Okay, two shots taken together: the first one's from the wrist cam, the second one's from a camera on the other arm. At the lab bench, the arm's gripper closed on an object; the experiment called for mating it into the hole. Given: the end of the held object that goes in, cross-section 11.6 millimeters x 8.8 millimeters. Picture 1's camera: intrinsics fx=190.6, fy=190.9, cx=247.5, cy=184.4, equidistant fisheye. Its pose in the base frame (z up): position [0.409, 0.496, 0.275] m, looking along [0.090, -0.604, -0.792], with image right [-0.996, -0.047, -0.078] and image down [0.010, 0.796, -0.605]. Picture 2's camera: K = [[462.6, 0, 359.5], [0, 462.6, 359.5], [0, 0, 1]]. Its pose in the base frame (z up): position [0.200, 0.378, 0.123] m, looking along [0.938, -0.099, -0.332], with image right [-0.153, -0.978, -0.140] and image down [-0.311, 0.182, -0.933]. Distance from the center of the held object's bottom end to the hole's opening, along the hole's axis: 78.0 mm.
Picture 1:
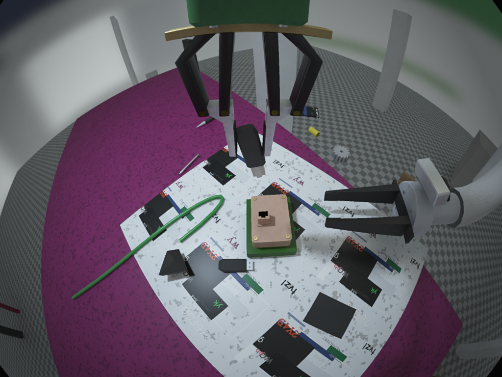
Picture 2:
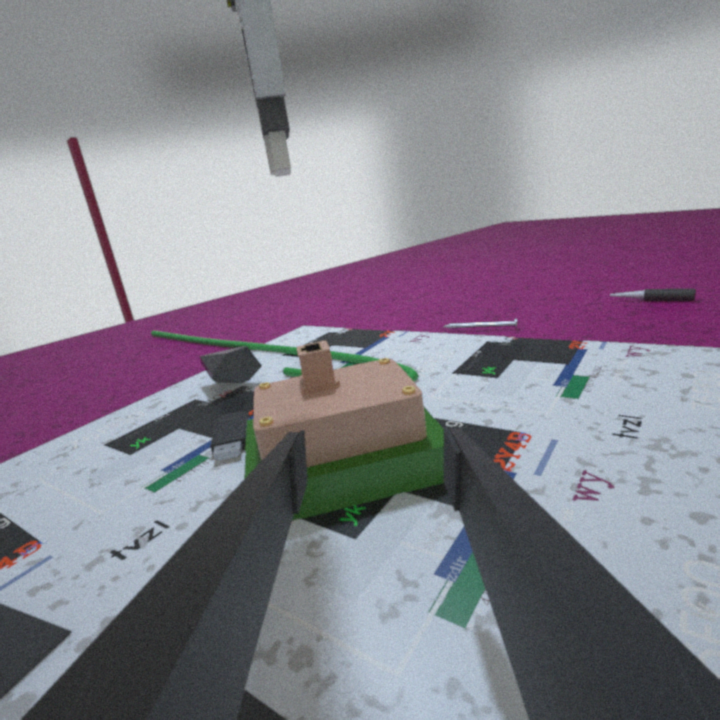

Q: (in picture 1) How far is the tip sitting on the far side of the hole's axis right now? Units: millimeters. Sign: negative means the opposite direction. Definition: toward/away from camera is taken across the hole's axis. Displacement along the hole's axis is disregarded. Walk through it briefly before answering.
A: Picture 1: tip at (259, 173), hole at (263, 213)
Picture 2: tip at (283, 172), hole at (312, 347)
Let g be the gap along the axis, d the offset away from picture 1's camera, and s the offset to the right in picture 1
s ≈ -2.6 mm
In picture 1 it looks 38.4 mm out along the axis: 0.48 g + 0.88 d + 0.01 s = 38.4
In picture 2 it looks 75.3 mm out along the axis: 0.96 g + 0.01 d - 0.29 s = 75.3
Solving: g = 77.6 mm, d = 1.3 mm
=> 1.3
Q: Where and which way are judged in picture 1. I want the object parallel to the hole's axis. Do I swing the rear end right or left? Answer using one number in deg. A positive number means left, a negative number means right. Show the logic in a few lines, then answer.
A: Tip at (259, 173)
50 mm back along its center line: (246, 132)
If it were straight, that would be at (257, 131)
The difference has a component of 11.2 px left
At about 1.3 px/mm, that's 11.2 / 1.3 = 8.6 mm
Its rear end leans asin(8.6 / 50) = 10° that way, so its tip points right
=> -10
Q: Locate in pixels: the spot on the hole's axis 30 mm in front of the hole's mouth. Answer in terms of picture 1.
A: (263, 201)
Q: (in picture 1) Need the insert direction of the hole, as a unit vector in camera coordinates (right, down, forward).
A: [0.08, 0.61, 0.79]
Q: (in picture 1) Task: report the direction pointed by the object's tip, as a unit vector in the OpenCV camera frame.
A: [0.25, 0.60, 0.76]
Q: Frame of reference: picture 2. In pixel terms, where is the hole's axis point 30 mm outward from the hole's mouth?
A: (301, 285)
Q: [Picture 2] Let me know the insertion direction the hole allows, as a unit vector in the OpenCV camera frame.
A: [0.14, 0.93, 0.33]
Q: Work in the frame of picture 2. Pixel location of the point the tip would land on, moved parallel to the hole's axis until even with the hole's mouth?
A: (314, 345)
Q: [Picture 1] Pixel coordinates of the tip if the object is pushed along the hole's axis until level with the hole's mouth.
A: (261, 212)
